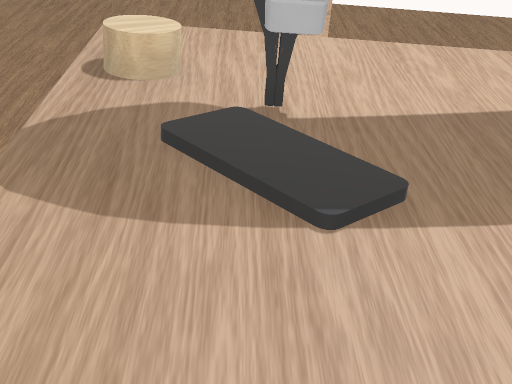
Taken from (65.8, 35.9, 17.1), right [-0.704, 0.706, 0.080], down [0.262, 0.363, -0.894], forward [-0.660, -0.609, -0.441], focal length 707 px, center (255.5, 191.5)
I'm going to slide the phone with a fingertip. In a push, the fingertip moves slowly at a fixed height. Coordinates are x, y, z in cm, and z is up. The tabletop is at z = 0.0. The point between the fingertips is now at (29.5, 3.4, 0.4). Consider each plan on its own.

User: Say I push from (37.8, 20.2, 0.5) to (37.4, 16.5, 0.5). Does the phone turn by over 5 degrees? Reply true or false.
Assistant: false

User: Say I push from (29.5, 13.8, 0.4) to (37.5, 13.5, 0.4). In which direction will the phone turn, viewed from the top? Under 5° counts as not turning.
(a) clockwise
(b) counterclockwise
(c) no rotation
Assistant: a

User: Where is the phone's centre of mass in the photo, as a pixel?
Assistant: (276, 158)

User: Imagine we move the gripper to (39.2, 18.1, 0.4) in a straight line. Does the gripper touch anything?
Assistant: Yes

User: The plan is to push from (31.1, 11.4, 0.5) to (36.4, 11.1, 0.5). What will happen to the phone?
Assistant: It slides, and turns clockwise by about 15° (seen from above).

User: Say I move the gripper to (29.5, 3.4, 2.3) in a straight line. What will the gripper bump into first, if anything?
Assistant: Nothing

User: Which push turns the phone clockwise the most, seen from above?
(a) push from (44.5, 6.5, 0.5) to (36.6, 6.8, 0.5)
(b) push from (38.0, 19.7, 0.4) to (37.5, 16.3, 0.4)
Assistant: (a)

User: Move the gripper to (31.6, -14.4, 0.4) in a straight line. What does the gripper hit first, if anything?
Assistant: The cylinder

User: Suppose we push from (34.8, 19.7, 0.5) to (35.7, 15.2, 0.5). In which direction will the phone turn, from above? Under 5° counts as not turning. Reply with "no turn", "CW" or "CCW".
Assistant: no turn

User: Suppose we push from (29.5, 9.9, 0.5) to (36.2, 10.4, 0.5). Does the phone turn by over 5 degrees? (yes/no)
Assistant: no
